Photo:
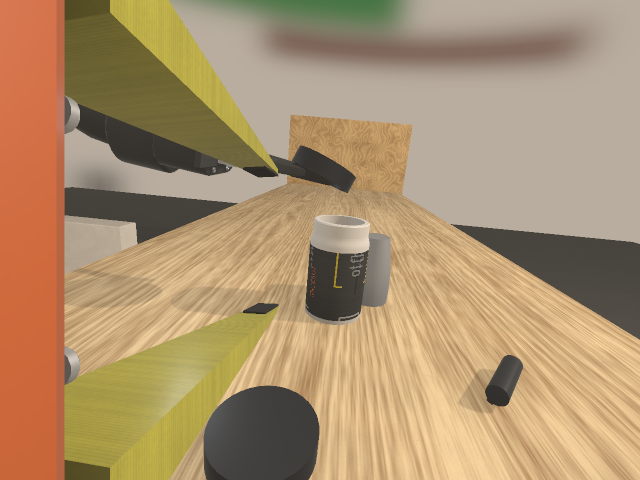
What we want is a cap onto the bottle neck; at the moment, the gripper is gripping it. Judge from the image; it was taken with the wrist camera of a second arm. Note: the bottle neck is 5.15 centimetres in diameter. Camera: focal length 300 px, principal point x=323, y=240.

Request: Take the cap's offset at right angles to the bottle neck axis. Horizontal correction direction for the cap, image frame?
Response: right

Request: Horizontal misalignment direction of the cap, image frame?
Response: left

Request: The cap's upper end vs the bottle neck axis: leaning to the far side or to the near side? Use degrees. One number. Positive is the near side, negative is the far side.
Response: -9

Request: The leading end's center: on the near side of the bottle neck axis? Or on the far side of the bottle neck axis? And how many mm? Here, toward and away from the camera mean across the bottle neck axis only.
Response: Unclear from this view: somewhere between 21.0 mm to the near side and 2.0 mm to the near side. I'd look again from closer, or from another side.

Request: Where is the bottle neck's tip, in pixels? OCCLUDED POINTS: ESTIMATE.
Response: x=342, y=220

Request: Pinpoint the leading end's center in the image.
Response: x=319, y=177

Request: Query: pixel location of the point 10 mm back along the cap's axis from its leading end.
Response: x=325, y=167

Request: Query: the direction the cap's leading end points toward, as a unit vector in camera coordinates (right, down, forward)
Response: [-0.48, 0.87, 0.10]

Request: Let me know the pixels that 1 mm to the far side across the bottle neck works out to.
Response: 0.2

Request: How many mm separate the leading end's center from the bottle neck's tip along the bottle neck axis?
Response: 37.1 mm

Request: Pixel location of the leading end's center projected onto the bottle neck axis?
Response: x=346, y=179

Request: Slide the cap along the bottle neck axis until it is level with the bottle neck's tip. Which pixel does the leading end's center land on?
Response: x=316, y=219

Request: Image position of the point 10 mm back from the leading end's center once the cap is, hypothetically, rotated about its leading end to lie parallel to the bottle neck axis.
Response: x=320, y=165
